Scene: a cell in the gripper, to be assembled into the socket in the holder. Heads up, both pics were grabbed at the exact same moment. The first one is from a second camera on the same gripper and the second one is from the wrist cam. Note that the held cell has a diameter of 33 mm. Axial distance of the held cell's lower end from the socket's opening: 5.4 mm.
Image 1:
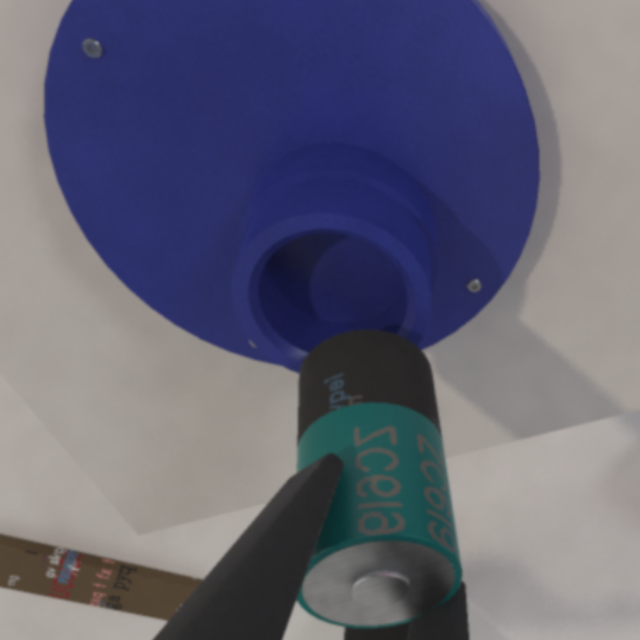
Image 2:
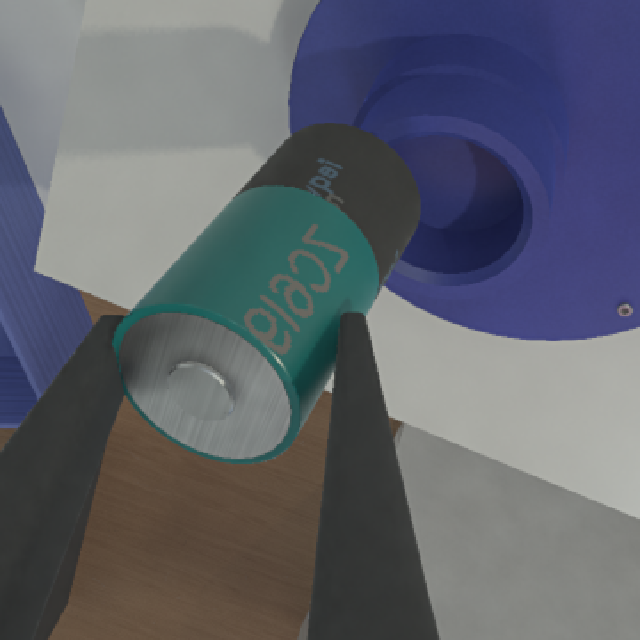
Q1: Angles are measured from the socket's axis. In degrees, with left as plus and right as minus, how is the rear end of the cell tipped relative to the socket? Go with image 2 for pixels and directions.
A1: +7.0°

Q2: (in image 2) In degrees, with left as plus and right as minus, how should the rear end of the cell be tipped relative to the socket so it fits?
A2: -7.0°

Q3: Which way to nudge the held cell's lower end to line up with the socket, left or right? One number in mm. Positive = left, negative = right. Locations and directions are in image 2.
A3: -20.1

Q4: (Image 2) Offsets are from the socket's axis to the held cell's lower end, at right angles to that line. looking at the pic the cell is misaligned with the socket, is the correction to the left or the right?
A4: to the right
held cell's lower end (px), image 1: (366, 379)
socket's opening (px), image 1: (333, 303)
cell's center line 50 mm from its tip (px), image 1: (377, 540)
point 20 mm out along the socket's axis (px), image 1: (327, 350)
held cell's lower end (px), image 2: (345, 192)
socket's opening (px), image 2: (440, 212)
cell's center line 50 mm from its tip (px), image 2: (235, 344)
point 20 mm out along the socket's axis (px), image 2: (424, 267)
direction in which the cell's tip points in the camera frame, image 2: [0.29, -0.50, 0.82]
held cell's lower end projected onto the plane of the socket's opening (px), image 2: (352, 179)
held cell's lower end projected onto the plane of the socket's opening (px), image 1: (367, 367)
